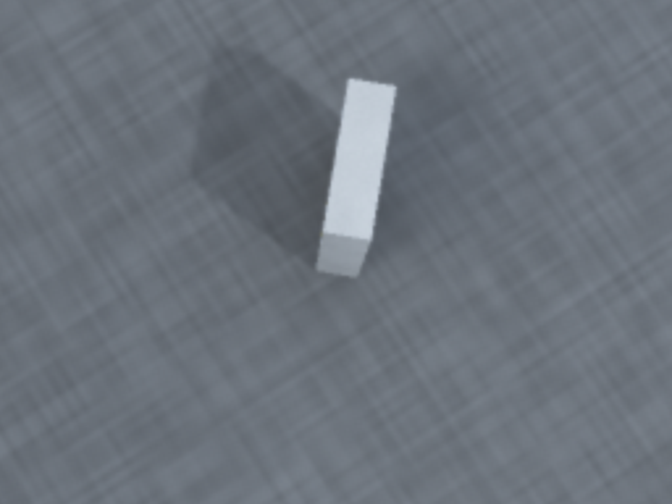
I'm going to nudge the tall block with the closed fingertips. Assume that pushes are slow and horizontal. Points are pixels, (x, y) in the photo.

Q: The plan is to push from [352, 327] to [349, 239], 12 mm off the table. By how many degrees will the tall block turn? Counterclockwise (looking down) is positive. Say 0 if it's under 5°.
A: 0
